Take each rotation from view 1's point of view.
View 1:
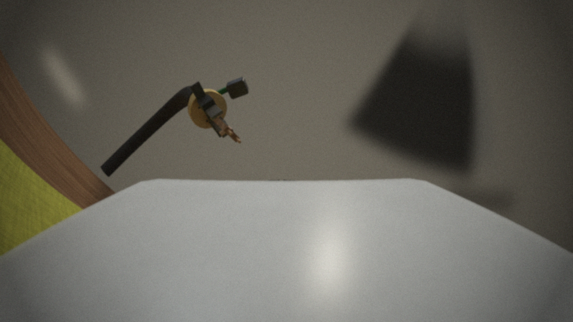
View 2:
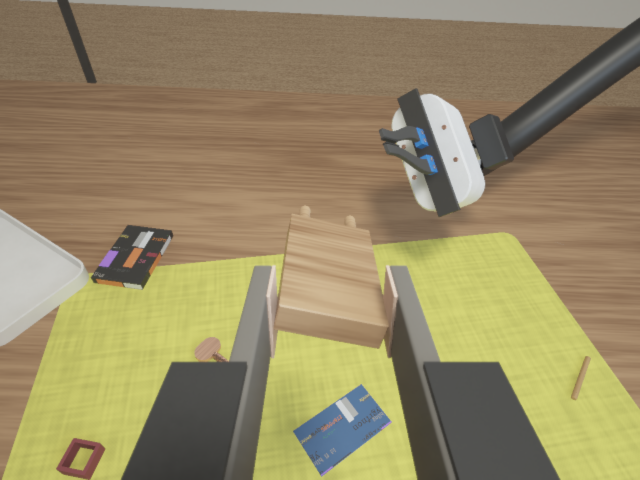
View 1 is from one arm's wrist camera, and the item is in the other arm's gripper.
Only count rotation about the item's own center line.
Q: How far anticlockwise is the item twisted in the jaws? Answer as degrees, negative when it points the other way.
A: +13.8
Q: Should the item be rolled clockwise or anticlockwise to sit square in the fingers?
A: Clockwise
